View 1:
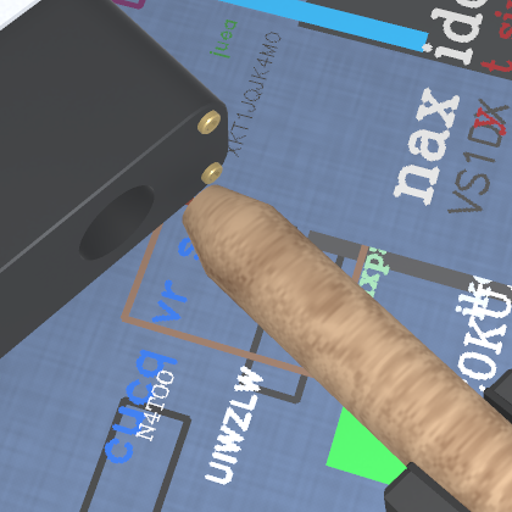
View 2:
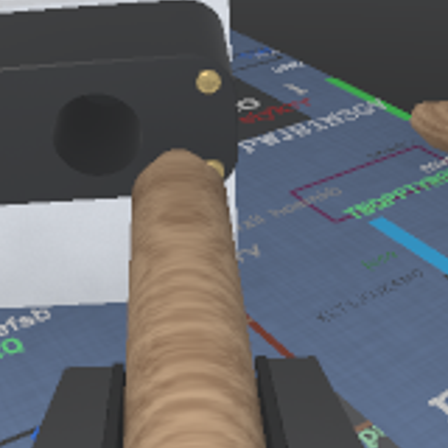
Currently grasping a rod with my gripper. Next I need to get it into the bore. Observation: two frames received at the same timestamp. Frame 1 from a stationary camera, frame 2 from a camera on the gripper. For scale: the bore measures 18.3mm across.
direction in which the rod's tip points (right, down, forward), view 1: [-0.69, -0.64, 0.34]
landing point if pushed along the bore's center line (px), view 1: (182, 186)
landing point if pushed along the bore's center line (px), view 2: (177, 159)
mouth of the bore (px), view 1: (117, 223)
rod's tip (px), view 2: (178, 171)
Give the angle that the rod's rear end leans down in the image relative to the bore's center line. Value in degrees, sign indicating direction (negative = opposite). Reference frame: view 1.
-1
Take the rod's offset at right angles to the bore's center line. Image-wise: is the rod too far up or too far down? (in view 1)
Too far up
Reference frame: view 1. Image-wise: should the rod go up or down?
Down
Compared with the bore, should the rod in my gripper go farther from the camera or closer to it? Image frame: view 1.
It should go closer to the camera.
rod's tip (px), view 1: (201, 204)
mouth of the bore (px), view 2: (97, 135)
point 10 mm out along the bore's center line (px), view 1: (153, 259)
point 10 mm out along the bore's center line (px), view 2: (93, 158)
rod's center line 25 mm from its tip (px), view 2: (181, 237)
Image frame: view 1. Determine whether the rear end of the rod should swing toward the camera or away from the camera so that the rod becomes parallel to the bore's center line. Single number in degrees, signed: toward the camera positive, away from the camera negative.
-1
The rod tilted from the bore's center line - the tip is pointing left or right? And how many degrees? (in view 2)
0 degrees
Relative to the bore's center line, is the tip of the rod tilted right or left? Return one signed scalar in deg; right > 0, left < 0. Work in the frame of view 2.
0
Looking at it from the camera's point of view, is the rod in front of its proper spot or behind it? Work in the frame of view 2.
behind
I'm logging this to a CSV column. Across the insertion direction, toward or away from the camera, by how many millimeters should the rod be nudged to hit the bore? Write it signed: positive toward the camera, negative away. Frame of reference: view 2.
4.5
